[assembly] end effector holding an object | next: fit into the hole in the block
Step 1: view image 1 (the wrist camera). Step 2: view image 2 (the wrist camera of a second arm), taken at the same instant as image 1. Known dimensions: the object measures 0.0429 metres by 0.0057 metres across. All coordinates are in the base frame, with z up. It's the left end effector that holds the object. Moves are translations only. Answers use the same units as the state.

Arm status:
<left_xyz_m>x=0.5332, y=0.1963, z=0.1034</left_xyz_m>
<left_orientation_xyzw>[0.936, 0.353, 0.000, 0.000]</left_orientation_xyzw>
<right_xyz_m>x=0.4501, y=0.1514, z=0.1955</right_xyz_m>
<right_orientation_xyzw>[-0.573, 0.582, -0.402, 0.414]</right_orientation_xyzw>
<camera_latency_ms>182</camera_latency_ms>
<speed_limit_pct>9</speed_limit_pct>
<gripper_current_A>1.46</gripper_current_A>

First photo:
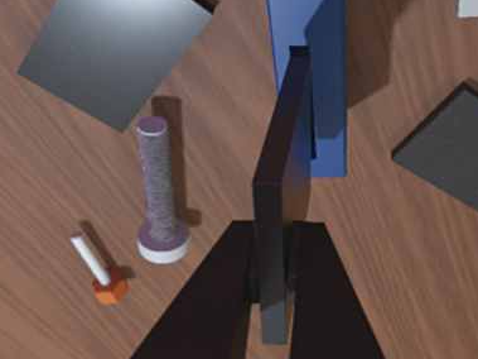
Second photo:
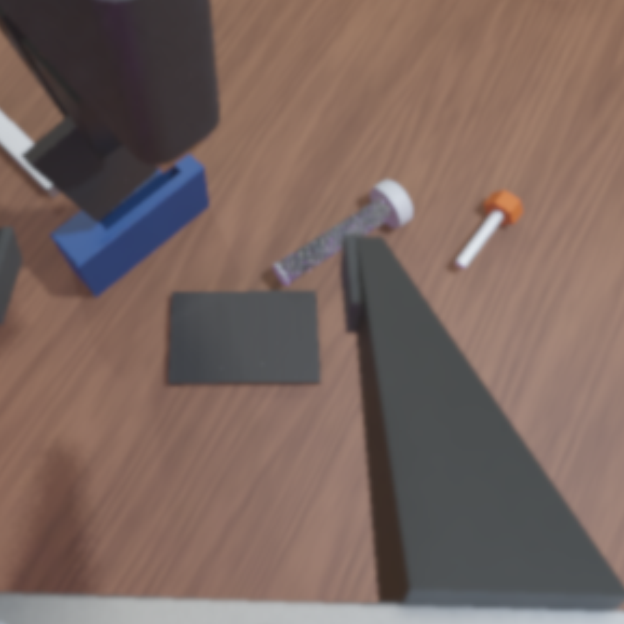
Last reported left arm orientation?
[0.936, 0.353, 0.000, 0.000]

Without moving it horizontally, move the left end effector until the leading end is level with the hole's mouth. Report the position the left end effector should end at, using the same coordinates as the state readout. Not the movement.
x=0.5332, y=0.1963, z=0.0905

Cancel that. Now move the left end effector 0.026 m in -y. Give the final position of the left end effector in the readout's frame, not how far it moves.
x=0.5332, y=0.1703, z=0.1034
